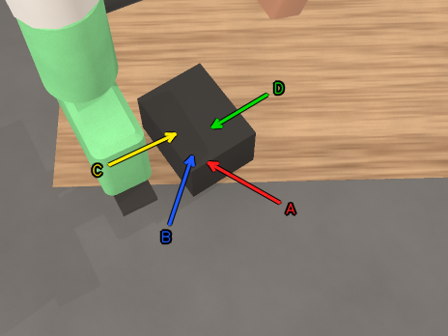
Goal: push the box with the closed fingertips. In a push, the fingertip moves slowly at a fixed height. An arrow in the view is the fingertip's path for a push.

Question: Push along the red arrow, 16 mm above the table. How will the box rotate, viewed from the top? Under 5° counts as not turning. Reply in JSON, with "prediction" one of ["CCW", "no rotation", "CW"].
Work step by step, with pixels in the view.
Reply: The push goes from (279, 202) to (209, 163).
In the view, it goes mostly left.
The center of mass is at (196, 129).
The push's line passes below the center of mass.
Pushing left, below the center of mass, turns it clockwise.
Answer: {"prediction": "CW"}
